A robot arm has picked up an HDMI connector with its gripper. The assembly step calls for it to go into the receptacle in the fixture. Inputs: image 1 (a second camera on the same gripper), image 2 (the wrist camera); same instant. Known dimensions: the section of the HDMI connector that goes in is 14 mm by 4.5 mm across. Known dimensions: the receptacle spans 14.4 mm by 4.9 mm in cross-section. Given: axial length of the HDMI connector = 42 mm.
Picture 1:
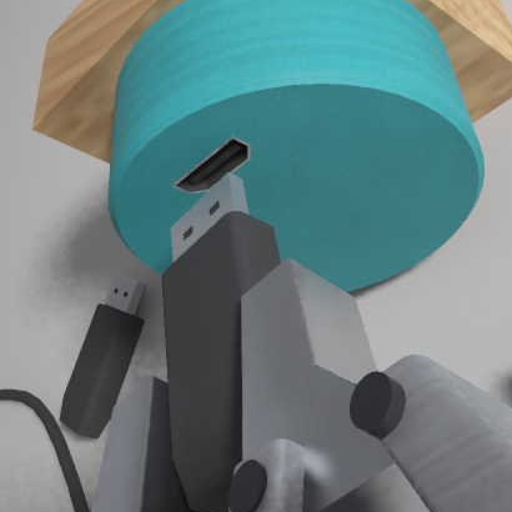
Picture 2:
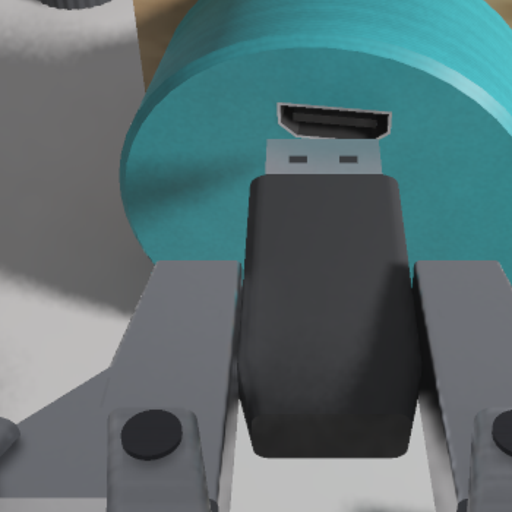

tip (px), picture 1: (210, 204)
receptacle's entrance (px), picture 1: (215, 168)
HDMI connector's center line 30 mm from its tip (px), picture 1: (234, 387)
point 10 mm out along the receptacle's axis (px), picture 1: (217, 221)
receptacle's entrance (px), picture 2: (333, 124)
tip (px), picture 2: (322, 152)
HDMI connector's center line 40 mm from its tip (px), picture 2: (330, 421)
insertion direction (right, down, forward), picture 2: [0.14, -0.62, 0.77]
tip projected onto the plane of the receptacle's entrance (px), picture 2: (328, 119)
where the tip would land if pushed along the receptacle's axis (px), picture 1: (208, 168)
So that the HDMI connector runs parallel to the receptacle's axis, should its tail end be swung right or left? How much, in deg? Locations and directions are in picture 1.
left, 4°
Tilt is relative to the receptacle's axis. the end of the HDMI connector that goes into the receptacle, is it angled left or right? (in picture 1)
left
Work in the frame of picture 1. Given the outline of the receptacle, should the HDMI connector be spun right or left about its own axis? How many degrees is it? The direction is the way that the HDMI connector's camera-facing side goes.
0°
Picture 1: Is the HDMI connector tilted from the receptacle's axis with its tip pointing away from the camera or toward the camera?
away
